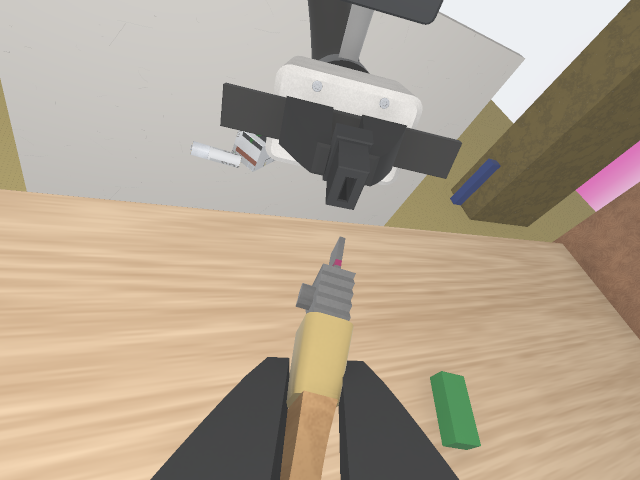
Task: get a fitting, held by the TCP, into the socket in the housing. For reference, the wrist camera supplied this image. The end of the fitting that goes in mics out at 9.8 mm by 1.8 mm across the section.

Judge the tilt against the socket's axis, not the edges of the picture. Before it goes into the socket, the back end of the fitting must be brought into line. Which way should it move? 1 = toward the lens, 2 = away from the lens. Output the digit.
2

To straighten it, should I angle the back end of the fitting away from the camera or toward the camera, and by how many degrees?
Away from the camera, 2 degrees

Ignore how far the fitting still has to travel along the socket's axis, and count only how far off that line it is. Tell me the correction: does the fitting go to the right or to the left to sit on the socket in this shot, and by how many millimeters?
To the right, 2.7 millimeters

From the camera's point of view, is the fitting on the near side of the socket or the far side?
The far side.

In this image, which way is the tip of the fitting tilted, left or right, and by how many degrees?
Right, 7 degrees

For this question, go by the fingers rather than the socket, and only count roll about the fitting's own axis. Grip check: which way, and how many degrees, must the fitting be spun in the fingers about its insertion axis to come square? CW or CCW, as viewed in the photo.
CCW 14°
